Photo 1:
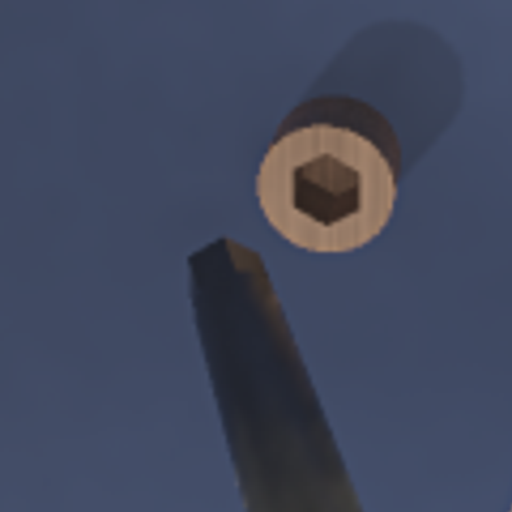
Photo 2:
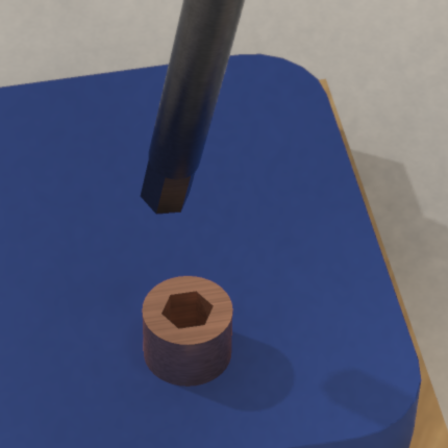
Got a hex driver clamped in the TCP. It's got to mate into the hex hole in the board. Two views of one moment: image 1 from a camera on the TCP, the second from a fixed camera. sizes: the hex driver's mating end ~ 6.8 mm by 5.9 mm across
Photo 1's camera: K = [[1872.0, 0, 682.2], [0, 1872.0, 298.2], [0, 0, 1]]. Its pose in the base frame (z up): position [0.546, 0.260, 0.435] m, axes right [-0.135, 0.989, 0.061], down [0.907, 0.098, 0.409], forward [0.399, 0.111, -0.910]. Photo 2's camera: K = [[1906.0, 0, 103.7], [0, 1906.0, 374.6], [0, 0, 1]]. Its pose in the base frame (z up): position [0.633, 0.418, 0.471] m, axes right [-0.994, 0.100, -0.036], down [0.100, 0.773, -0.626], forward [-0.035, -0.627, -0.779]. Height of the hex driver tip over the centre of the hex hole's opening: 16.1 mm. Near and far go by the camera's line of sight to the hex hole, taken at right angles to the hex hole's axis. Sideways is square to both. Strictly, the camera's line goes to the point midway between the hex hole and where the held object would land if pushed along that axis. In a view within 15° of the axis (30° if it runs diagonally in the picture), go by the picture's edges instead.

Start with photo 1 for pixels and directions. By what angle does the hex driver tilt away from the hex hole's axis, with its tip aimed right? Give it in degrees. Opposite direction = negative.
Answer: -12
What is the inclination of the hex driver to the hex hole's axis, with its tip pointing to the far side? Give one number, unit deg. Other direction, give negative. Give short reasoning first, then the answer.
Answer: Tip at (224, 272)
30 mm back along its center line: (266, 400)
If it were straight, that would be at (156, 439)
The difference has a component of 63.4 px to the near side
At about 12.33 px/mm, that's 63.4 / 12.33 = 5.1 mm
Its rear end leans asin(5.1 / 30) = 10° that way, so its tip points to the far side
Answer: 10
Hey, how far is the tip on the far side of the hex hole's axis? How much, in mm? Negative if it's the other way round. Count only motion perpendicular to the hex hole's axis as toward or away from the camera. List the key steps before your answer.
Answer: Photo 1: tip at (224, 272), hex hole at (326, 190)
Photo 2: tip at (164, 195), hex hole at (187, 309)
Let g be the gap along the axis, d the offset away from photo 1's camera, and s the offset to the right in photo 1
s ≈ -5.9 mm
In photo 1 it looks 9.4 mm out along the axis: 0.37 g + 0.93 d + 0.04 s = 9.4
In photo 2 it looks 15.4 mm out along the axis: 0.65 g + 0.11 d - 0.75 s = 15.4
Solving: g = 16.2 mm, d = 3.9 mm
Answer: 3.9
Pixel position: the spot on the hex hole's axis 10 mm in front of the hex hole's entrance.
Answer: (313, 230)
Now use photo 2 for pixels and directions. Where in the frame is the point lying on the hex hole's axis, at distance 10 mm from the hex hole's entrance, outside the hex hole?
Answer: (187, 261)
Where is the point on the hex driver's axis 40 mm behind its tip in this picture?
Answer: (208, 20)
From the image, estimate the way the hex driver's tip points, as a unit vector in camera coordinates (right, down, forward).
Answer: [-0.10, 0.42, 0.90]
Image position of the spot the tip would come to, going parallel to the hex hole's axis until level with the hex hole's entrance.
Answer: (165, 275)
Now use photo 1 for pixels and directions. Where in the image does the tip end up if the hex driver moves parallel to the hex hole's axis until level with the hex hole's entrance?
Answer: (252, 204)
